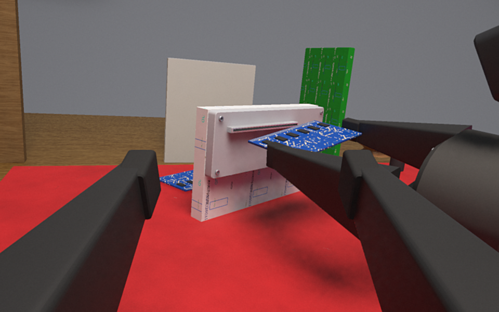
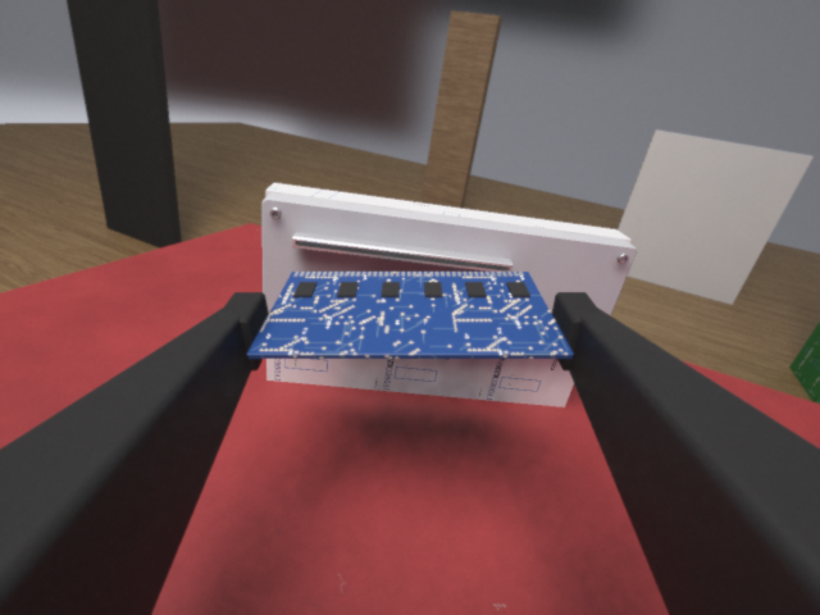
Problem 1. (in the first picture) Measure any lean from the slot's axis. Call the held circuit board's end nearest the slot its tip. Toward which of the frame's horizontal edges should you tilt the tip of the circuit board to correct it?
Toward the bottom edge
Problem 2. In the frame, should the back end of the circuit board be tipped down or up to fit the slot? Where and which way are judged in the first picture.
up
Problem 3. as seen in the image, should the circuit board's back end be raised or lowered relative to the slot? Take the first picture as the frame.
it should be raised.
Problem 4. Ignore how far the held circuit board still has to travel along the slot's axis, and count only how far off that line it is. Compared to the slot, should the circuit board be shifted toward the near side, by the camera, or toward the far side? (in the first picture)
Toward the near side, 1.4 mm.
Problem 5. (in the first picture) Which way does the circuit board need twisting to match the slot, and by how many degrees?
Clockwise, 8°
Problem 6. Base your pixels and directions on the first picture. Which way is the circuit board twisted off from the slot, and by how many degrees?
Counterclockwise, 8°
